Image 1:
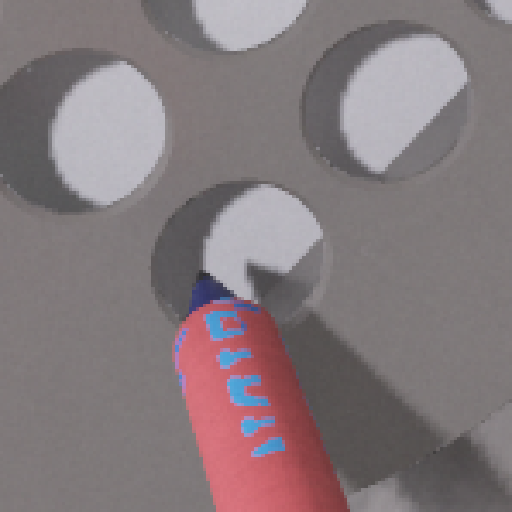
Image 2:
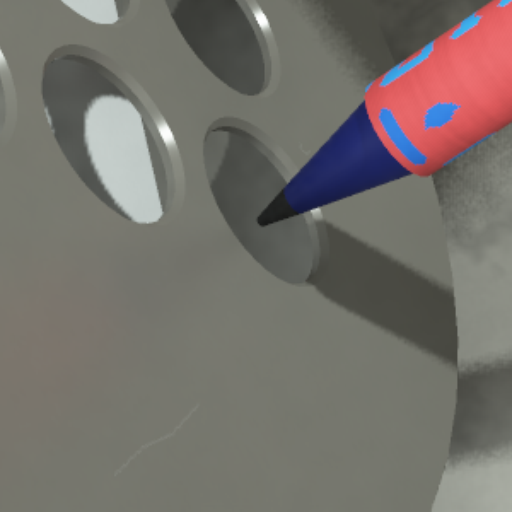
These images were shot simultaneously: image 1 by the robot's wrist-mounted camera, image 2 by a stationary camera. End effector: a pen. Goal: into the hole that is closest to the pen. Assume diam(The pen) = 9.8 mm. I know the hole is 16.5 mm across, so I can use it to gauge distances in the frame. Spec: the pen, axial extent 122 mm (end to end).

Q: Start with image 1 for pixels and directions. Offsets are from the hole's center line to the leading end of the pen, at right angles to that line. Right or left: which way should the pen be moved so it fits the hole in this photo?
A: right
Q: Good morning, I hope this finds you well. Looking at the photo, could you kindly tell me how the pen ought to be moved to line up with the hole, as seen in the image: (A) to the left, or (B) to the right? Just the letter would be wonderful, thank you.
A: B
